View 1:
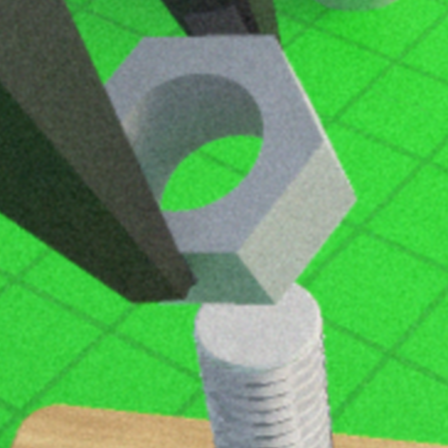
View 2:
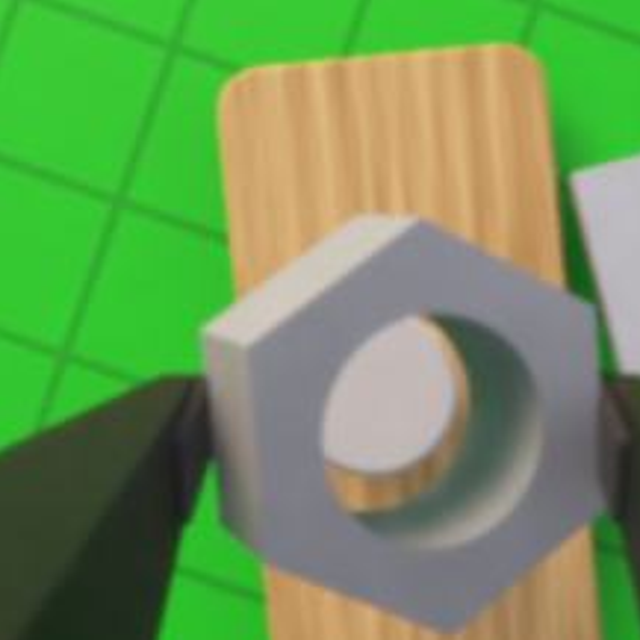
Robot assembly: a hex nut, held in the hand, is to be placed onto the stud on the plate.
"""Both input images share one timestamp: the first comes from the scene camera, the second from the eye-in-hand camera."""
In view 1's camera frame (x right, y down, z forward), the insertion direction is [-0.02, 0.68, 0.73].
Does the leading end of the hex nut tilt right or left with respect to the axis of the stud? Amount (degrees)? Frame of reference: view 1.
Right, 14.5°
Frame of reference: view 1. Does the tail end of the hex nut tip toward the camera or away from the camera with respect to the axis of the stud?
Toward
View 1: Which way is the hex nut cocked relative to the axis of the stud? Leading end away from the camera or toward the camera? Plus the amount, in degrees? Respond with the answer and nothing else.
Away, 16.3°
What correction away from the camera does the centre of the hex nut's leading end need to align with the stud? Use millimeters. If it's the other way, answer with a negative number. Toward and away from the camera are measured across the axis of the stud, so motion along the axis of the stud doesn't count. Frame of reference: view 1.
0
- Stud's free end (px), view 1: (257,320)
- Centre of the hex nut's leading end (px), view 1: (230,199)
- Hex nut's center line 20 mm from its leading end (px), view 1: (189,142)
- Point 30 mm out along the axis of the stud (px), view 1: (241,201)
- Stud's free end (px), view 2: (373,391)
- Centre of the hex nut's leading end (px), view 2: (371,407)
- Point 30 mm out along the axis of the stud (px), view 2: (368,392)
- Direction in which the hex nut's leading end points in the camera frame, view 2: [-0.36, -0.12, 0.92]
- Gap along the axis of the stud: 30 mm
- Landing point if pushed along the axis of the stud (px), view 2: (375,404)
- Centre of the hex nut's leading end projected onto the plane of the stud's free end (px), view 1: (247,319)
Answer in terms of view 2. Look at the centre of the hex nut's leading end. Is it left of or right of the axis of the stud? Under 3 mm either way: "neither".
neither
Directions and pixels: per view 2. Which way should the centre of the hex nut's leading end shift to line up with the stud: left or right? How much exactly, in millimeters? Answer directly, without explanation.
0 mm
